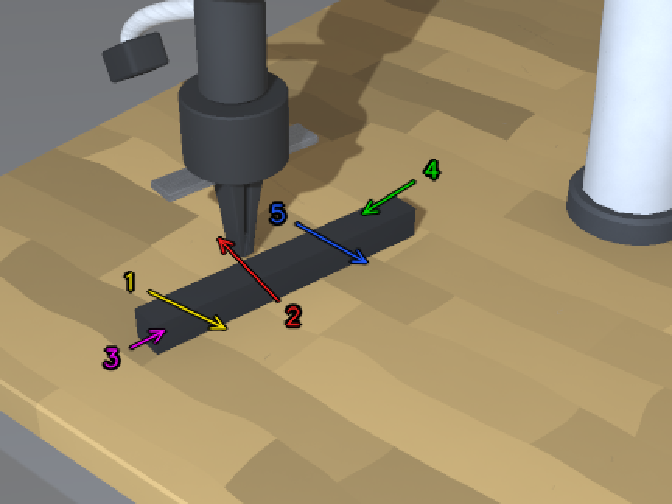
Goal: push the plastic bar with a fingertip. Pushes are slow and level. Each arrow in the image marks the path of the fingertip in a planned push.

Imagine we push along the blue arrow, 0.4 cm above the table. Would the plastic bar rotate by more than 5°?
Yes.
